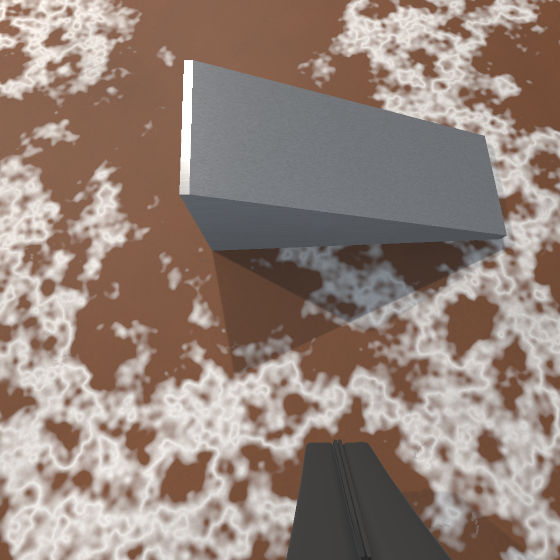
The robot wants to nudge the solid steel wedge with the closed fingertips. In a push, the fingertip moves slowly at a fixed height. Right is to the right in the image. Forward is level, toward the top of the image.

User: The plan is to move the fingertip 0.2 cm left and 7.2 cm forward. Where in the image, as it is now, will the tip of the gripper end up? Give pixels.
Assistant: (318, 168)

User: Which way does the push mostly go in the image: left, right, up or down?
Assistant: up

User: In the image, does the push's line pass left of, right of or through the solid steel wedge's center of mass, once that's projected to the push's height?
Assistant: Through it

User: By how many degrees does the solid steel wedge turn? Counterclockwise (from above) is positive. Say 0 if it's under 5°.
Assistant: 0
